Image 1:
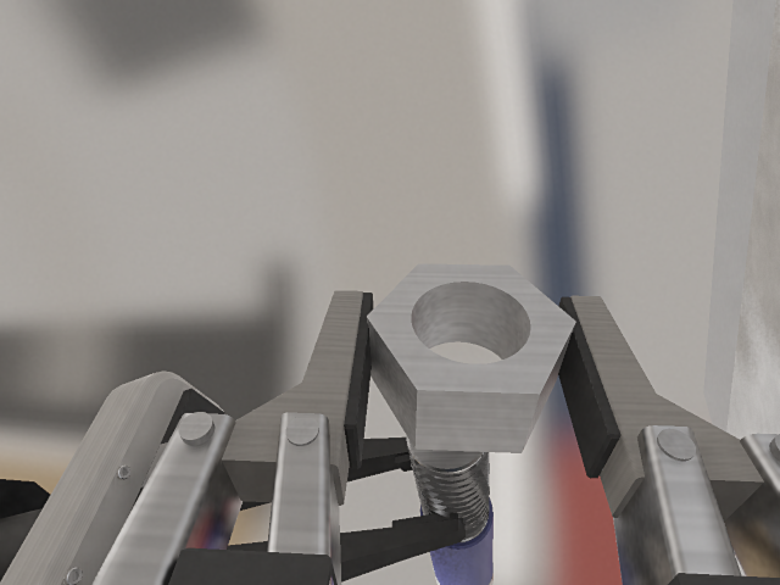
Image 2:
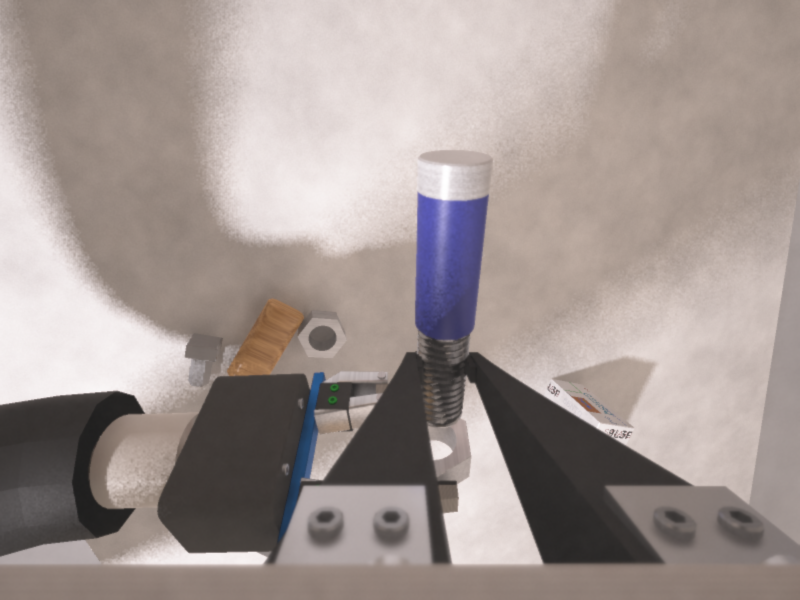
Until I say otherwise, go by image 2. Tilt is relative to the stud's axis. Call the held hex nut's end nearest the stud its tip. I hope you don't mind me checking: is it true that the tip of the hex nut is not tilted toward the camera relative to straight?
No

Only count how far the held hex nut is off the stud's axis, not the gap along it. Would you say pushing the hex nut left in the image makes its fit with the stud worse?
Yes

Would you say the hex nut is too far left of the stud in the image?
Yes

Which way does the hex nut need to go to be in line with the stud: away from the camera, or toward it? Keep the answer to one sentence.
It needs to go toward the camera.

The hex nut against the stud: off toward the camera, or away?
away

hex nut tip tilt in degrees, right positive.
-2

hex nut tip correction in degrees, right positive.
2
